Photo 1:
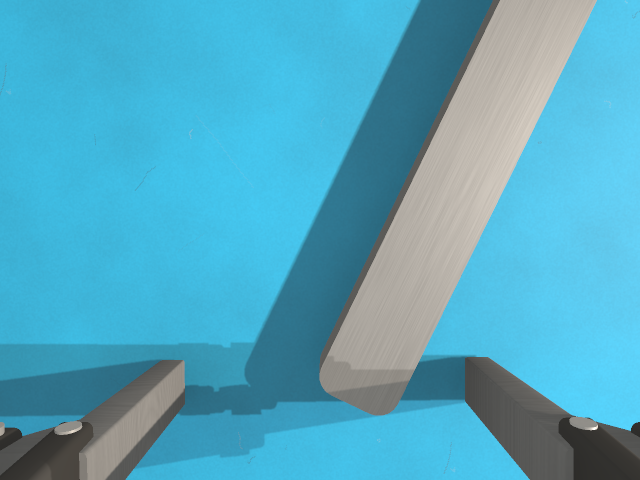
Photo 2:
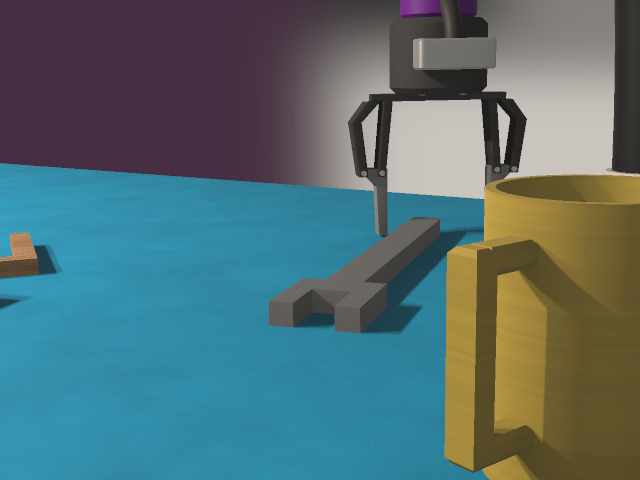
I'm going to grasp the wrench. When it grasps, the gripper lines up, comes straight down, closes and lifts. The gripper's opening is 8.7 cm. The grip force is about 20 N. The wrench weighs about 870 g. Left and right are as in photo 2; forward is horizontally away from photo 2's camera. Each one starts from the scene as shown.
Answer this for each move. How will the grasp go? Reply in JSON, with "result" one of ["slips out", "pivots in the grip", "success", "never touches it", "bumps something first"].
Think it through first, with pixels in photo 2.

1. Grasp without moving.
Open fingertips: (386, 233) and (486, 229)
Their height above the table: 0.2 cm
Way in: clear.
The fingers overlap it by 1.2 cm from their tips.
They meet a corner or a slope.
That's too steep for friction to hold.
Answer: {"result": "slips out"}

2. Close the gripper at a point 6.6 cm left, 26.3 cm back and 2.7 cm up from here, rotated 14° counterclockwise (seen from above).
Open fingertips: (304, 282) and (448, 266)
Their height above the table: 2.9 cm
Way in: clear.
Between the pads: nothing. They close 1.5 cm short of it.
Answer: {"result": "never touches it"}
